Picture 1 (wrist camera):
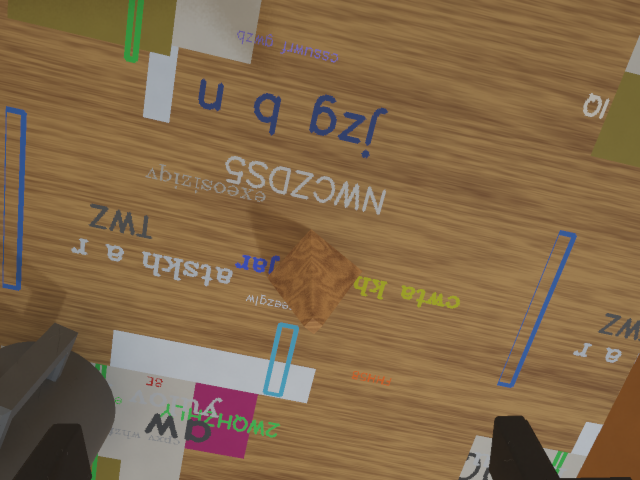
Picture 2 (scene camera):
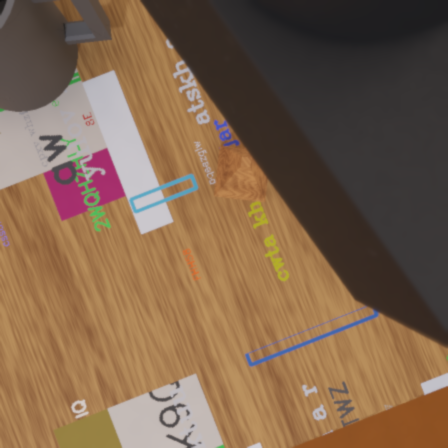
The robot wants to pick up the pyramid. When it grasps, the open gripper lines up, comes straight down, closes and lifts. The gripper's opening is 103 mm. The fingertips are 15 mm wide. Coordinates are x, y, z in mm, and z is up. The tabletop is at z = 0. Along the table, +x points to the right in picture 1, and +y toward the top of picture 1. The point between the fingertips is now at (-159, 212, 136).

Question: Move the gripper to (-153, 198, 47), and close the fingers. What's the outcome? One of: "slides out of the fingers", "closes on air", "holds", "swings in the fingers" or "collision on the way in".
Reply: holds

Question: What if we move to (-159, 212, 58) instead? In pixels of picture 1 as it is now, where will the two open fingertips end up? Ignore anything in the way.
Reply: (170, 308) and (429, 303)
